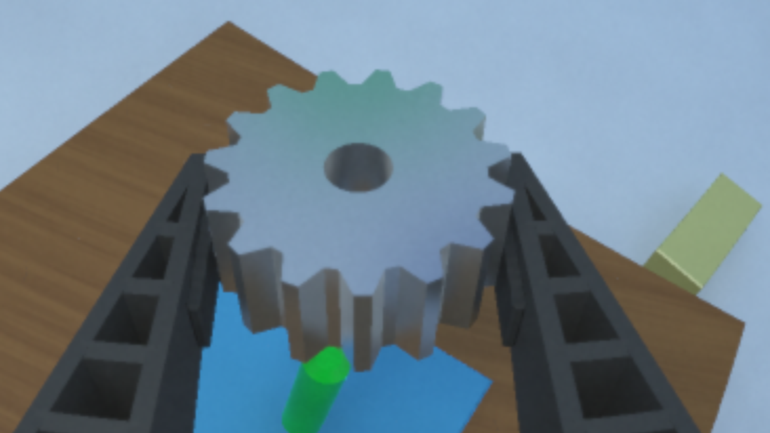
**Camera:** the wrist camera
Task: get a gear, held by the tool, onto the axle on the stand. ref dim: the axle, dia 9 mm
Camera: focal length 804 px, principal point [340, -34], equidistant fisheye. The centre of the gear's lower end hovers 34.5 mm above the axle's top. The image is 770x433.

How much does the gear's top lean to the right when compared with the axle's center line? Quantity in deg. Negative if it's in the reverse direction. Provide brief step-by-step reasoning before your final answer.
Leading end at [358, 251]
10 mm back along its center line: [358, 208]
If it were straight, that would be at [372, 214]
The difference has a component of 15.0 px to the left
At about 7.01 px/mm, that's 15.0 / 7.01 = 2.1 mm
Its top leans asin(2.1 / 10) = 12° that way, so its leading end points to the right
Answer: -12
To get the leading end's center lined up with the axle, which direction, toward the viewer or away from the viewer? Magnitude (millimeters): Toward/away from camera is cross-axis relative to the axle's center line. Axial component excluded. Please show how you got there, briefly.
Leading end at [358, 251], axle at [328, 358]
Gap along the axis ≈ 34.5 mm
Pushed straight on, it lands at [321, 346]
Its miss has a component of 8.8 px away from the viewer
Scale that way ≈ 4.7 px/mm
Offset = 8.8 / 4.7 = 1.9 mm
Answer: 1.9 mm toward
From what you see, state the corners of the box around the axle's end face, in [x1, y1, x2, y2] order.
[315, 346, 341, 370]
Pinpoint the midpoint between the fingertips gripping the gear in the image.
[356, 178]
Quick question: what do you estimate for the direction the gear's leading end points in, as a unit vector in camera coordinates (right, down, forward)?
[0.01, 0.85, 0.53]
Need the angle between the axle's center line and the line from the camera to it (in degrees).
26
